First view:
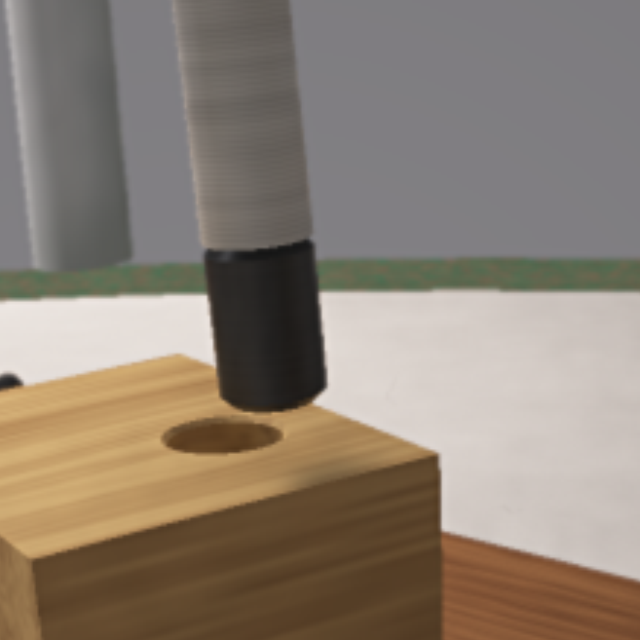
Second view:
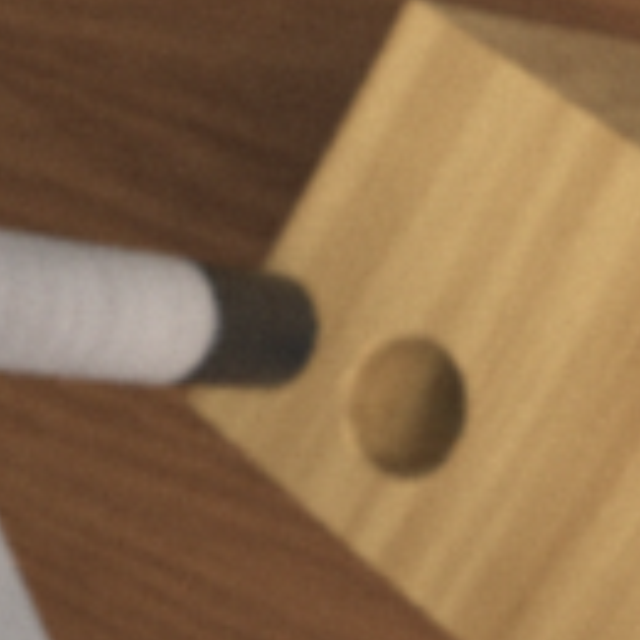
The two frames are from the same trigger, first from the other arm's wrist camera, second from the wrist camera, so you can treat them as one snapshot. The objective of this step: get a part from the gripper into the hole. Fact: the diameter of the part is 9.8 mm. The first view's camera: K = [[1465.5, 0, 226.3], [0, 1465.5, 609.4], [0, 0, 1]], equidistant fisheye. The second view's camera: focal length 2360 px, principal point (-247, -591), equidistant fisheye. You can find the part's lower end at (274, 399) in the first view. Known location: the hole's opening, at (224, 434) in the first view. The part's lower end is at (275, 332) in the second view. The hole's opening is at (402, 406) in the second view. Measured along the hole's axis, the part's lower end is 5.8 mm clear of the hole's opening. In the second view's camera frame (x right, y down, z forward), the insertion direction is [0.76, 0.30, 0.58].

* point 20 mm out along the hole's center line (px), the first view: (209, 229)
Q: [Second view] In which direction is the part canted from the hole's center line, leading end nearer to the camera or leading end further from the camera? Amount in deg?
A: 1.4° further
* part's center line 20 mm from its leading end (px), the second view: (117, 314)
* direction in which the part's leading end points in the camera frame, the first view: [0.11, 0.90, 0.43]
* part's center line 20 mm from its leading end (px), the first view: (250, 178)
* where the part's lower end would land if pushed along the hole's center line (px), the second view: (318, 333)
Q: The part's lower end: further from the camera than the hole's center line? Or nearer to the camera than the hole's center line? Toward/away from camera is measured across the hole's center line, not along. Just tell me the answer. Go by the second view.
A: further
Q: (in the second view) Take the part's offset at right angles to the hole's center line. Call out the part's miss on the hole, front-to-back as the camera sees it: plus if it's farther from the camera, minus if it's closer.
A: +8.5 mm
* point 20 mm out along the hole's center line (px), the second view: (248, 408)
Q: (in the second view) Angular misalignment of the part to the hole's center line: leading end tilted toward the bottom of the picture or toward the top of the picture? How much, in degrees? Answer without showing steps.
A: 2.3° down
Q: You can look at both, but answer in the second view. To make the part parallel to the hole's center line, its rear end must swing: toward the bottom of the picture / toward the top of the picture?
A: down
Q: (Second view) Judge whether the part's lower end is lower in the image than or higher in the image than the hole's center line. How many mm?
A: 5.9 mm higher
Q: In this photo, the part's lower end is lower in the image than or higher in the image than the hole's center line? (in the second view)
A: higher
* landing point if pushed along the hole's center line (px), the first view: (278, 460)
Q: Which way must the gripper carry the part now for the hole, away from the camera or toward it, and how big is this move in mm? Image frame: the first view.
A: Away from the camera, 9.2 mm.
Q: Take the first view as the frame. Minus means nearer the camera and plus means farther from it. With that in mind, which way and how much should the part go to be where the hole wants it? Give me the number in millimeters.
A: +9.2 mm
